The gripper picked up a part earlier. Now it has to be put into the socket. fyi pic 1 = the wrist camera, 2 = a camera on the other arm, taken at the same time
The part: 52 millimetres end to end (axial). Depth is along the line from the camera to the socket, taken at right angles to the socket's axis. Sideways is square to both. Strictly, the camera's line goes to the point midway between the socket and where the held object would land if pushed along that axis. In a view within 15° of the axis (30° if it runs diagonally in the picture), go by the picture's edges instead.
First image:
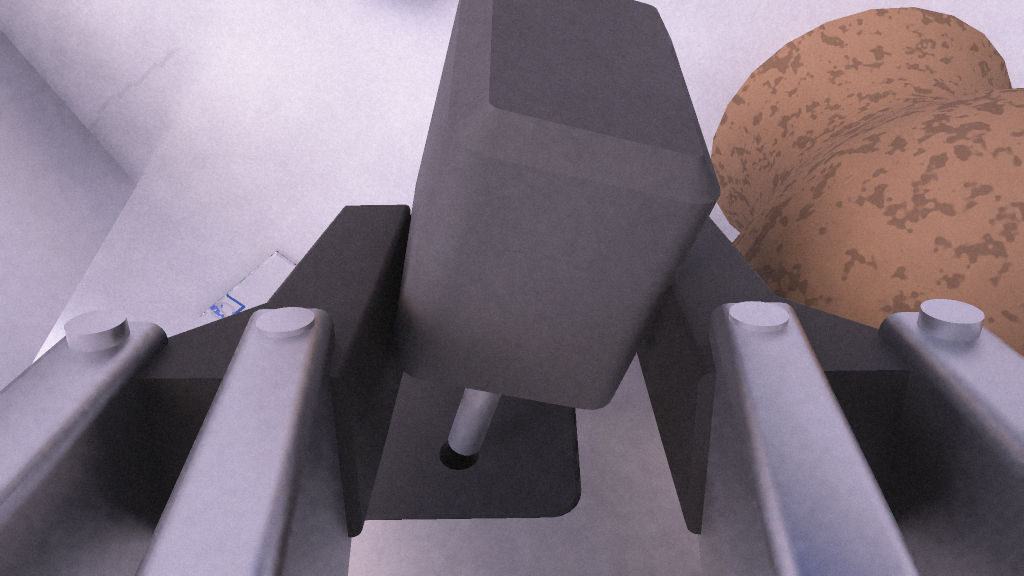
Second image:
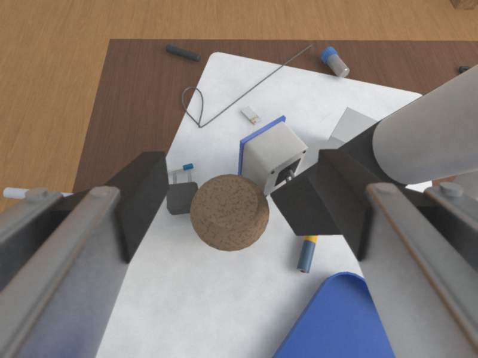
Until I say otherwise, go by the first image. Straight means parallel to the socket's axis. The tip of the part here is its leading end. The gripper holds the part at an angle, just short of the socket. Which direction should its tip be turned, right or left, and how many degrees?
Right, 17 degrees
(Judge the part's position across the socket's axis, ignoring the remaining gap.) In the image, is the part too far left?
No
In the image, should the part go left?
Yes
